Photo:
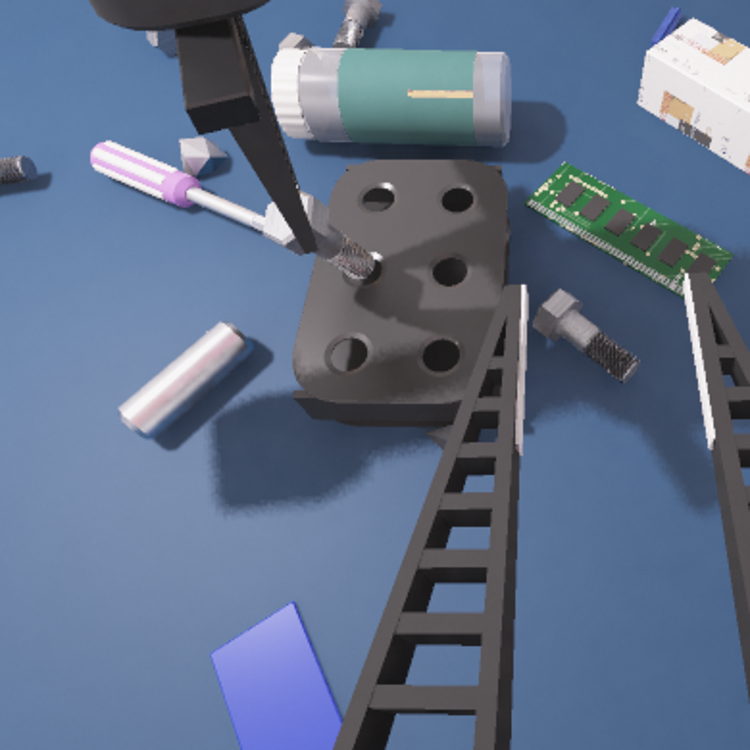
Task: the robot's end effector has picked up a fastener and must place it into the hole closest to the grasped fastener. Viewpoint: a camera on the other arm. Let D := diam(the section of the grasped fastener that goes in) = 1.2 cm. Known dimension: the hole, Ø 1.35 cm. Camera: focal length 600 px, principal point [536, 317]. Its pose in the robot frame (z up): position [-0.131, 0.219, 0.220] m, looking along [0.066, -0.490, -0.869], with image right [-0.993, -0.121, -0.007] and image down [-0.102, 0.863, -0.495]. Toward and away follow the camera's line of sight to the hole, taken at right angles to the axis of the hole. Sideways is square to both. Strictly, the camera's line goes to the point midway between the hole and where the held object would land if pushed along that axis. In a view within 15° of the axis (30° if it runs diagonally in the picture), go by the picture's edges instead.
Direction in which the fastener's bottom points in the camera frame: [0.32, 0.32, 0.89]
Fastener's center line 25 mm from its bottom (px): [321, 238]
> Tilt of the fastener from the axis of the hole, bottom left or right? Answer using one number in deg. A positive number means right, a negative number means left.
20.8
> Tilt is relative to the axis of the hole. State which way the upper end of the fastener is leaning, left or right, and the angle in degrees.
Left, 20.8 degrees
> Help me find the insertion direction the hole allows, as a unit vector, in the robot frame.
[0.00, 0.00, -1.00]
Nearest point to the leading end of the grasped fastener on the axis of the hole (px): [363, 266]
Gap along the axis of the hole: 2 mm
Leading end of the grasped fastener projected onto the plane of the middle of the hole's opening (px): [363, 269]
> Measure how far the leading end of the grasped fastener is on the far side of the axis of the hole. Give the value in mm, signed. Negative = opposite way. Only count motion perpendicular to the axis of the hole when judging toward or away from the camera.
0
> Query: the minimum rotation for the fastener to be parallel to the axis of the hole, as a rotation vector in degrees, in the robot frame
[12, -17, 0]
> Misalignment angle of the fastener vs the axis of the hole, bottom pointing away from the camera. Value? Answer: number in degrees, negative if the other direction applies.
0.2
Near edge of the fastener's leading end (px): [367, 277]
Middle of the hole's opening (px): [364, 269]
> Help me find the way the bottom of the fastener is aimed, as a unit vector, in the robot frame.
[-0.29, -0.20, -0.93]
